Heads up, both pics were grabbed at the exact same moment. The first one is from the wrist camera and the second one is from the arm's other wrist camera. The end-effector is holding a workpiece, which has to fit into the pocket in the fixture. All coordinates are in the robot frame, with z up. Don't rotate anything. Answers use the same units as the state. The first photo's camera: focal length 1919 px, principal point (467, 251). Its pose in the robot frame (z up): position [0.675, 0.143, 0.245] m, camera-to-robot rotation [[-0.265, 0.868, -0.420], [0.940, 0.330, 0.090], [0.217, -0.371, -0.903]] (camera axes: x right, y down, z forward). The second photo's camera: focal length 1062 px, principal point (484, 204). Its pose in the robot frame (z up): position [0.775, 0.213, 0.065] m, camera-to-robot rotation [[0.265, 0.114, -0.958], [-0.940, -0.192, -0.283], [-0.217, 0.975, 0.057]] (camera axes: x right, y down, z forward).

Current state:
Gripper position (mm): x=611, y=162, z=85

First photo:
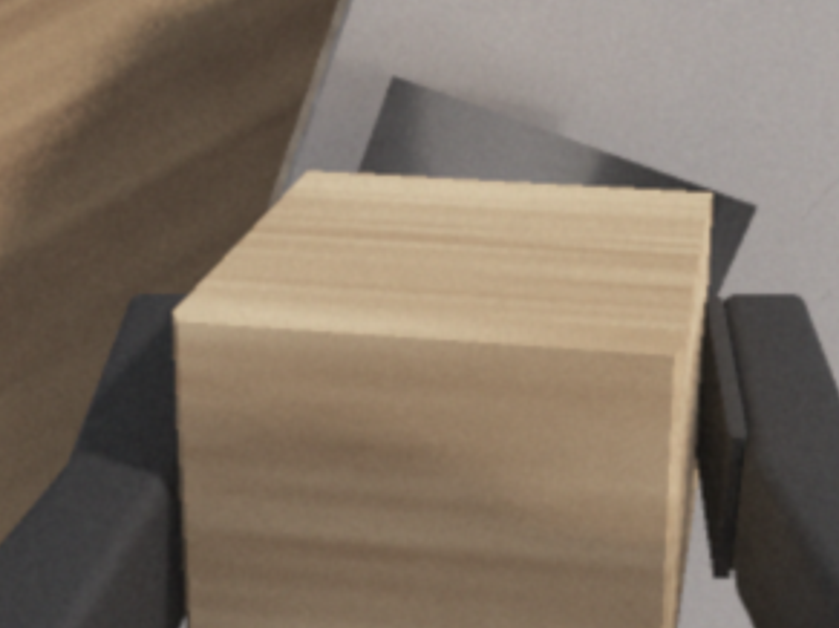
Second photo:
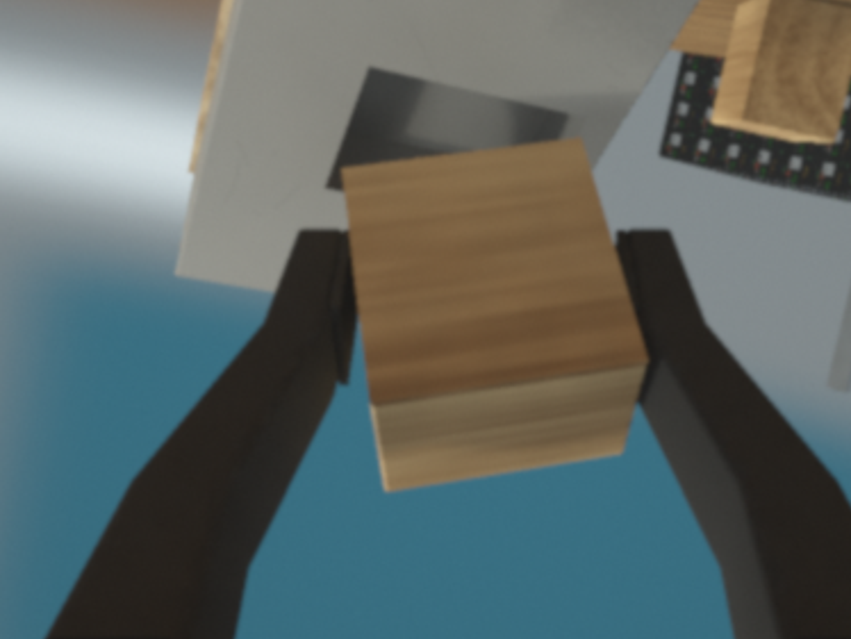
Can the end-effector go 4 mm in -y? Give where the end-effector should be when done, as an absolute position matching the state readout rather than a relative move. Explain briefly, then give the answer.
Now at x=611, y=162, z=85
Move by x=0, y=-4, z=0
x: 611 + 0 = 611
y: 162 - 4 = 158
z: 85 + 0 = 85
So: x=611, y=158, z=85
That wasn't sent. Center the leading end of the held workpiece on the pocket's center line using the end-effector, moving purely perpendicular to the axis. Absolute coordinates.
x=610, y=163, z=86
